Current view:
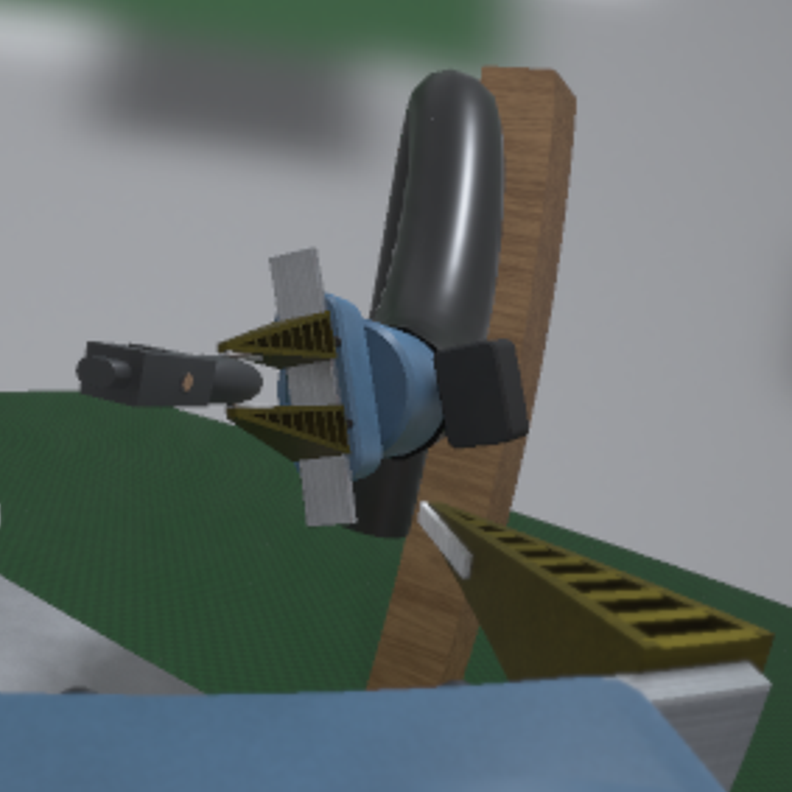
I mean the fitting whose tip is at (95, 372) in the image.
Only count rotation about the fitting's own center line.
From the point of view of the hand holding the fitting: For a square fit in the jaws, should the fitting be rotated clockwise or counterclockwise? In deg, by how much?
20.5° clockwise
